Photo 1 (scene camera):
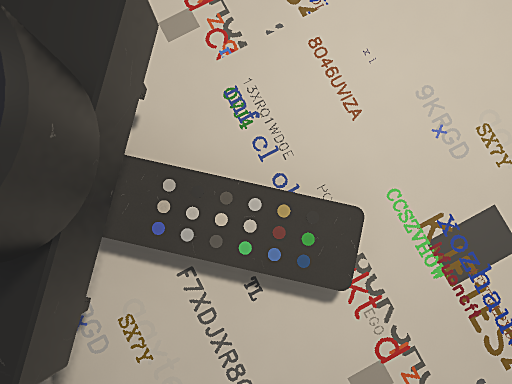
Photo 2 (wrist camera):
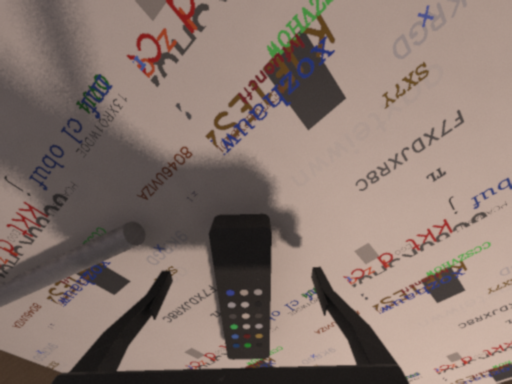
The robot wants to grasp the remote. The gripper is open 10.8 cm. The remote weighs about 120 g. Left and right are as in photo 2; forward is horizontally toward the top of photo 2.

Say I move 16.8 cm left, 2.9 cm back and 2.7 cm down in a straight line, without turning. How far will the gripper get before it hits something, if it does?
About 4.0 cm
